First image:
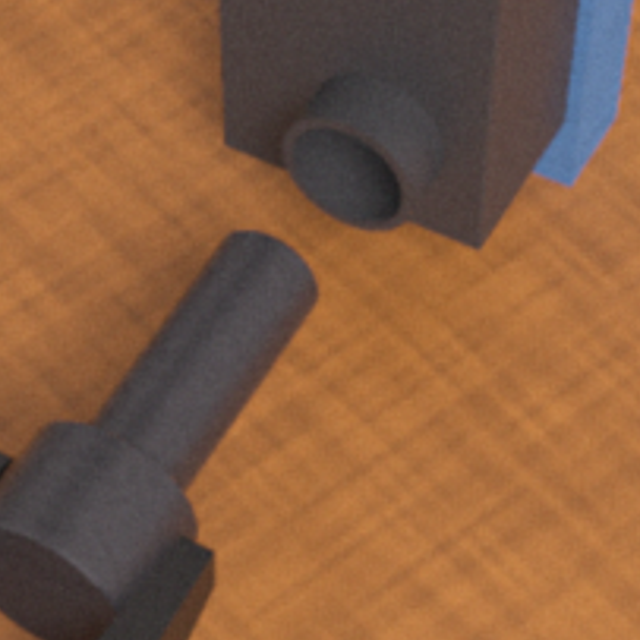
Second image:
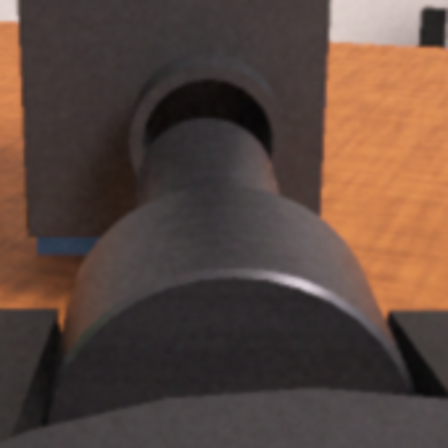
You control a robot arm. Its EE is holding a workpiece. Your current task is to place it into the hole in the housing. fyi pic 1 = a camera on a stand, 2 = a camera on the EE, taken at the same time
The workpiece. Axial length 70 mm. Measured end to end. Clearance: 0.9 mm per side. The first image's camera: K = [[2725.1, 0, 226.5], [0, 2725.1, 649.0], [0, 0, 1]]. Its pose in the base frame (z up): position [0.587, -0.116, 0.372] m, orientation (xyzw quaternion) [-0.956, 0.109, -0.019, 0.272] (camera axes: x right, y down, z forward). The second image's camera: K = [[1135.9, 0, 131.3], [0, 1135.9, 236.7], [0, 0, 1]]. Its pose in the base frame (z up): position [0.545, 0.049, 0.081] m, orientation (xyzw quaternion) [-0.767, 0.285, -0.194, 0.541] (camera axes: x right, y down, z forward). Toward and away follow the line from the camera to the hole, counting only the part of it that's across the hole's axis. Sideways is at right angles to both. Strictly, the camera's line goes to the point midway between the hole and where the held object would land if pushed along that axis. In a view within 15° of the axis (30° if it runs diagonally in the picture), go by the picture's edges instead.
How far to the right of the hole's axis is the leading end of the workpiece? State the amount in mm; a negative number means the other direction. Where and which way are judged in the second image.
-1.0
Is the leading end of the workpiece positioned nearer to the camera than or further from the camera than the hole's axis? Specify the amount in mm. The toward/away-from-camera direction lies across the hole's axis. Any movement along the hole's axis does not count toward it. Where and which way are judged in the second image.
0.9 mm nearer
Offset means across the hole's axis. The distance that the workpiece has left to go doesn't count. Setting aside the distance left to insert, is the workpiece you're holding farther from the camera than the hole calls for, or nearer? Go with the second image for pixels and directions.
Nearer
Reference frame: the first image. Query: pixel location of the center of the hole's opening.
(347, 176)
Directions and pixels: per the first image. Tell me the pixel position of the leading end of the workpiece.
(272, 268)
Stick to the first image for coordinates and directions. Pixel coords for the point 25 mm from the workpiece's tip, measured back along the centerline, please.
(193, 378)
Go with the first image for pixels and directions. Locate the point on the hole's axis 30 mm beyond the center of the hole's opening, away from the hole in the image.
(256, 303)
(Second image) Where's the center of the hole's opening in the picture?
(207, 143)
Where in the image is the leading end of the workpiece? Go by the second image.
(205, 182)
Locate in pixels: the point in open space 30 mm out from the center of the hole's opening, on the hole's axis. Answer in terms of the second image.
(214, 204)
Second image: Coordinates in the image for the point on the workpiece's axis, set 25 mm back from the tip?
(211, 246)
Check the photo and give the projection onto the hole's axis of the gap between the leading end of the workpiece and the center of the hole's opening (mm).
23.2
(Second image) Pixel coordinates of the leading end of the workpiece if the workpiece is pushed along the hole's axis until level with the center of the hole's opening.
(200, 138)
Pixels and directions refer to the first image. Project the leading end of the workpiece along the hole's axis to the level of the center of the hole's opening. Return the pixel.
(341, 170)
